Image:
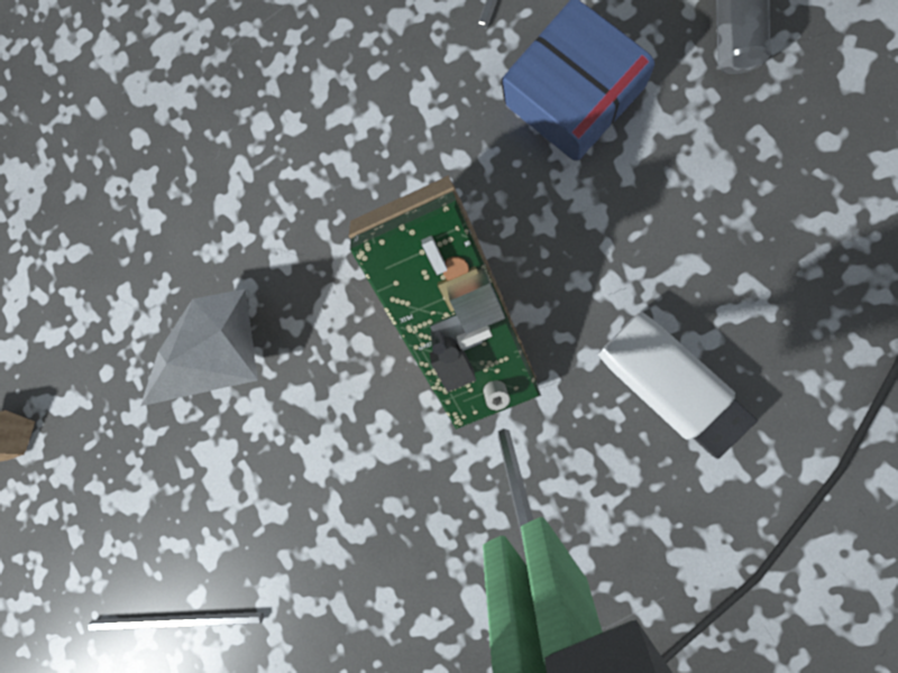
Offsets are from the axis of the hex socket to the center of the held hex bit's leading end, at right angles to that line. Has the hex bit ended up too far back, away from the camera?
No
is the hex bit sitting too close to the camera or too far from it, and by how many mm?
too close to the camera, 4.1 mm
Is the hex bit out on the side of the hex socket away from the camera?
No
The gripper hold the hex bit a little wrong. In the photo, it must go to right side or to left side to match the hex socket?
Right side
